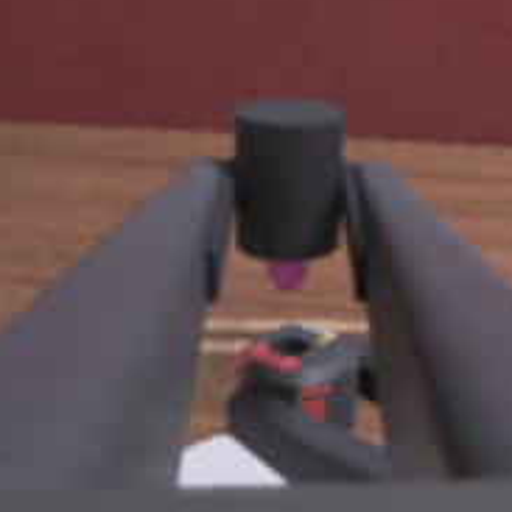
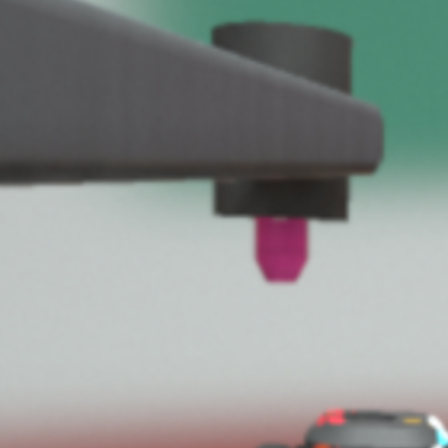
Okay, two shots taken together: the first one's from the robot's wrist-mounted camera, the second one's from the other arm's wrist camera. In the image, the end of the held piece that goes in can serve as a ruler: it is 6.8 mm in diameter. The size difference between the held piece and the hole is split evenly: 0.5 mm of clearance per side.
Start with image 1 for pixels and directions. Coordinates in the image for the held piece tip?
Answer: (286, 287)
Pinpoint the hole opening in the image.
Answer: (288, 346)
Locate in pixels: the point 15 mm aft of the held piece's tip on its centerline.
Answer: (288, 200)
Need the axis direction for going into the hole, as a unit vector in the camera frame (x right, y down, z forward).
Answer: [-0.04, 0.94, 0.33]
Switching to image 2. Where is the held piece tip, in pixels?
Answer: (280, 282)
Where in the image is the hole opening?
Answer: (369, 417)
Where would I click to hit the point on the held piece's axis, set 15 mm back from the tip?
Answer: (282, 159)
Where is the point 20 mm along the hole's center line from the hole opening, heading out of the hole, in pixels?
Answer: (372, 269)
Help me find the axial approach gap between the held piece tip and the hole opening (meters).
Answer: 0.018
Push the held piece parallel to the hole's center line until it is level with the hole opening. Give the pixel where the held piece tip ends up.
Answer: (280, 424)
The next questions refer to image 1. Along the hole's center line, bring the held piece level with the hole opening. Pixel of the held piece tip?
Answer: (285, 385)
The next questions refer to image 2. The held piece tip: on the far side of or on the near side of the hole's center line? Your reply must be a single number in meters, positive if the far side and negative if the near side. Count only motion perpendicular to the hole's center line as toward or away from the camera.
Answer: -0.008
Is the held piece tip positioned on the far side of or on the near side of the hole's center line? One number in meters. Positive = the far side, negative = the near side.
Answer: -0.008
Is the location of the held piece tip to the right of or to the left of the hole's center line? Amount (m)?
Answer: 0.012 m left
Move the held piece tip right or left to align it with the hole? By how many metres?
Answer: 0.012 m right
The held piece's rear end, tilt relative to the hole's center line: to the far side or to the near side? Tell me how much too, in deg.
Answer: 0 degrees
